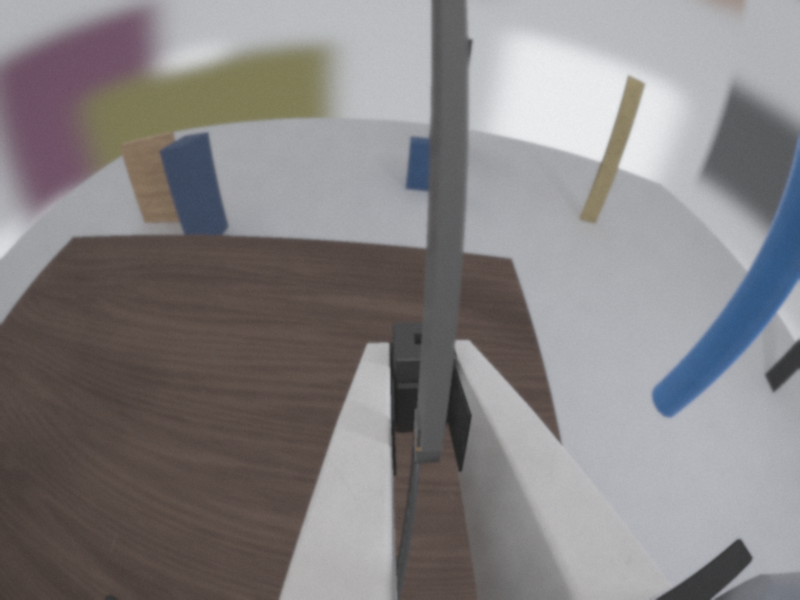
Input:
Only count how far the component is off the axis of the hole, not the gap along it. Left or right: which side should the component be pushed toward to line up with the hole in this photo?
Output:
left
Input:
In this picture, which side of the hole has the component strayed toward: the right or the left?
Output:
It has strayed toward the right.
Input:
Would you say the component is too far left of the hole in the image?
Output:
No
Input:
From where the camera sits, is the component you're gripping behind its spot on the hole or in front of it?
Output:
In front
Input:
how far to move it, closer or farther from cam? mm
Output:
farther, 31 mm
